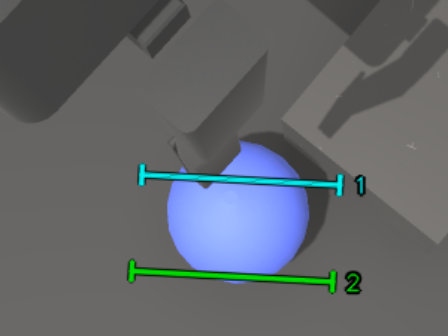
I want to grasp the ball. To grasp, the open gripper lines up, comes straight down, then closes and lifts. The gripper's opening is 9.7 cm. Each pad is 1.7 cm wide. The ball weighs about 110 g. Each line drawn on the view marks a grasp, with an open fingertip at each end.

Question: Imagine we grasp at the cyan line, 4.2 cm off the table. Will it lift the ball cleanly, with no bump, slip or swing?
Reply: Yes.
